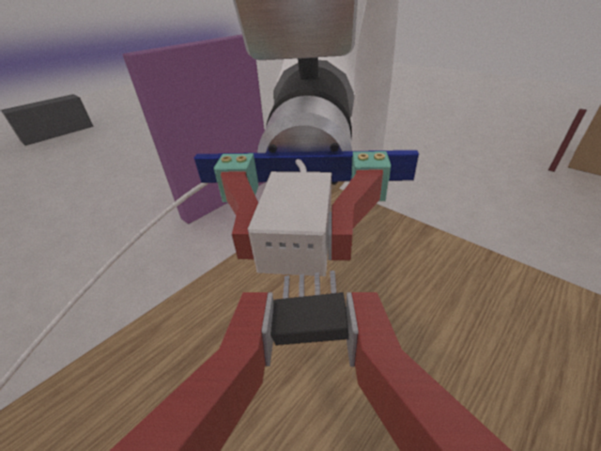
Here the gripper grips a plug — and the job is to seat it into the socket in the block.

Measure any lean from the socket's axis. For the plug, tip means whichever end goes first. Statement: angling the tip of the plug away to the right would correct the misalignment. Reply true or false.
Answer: true
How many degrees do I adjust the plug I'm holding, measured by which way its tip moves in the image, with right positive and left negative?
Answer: 6°
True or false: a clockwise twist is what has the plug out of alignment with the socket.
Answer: False
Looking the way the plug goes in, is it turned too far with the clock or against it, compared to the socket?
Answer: Against it
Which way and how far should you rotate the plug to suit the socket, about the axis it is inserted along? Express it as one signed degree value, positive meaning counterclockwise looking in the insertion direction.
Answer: -8°
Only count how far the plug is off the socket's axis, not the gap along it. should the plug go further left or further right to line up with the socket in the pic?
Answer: further left
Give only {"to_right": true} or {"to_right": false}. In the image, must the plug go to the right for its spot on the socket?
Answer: {"to_right": false}
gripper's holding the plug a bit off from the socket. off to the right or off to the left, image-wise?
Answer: to the right
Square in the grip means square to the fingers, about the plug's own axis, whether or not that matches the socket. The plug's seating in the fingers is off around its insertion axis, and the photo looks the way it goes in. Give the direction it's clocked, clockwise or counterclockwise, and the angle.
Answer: counterclockwise, 10°
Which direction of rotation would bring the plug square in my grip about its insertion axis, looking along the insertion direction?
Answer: Clockwise
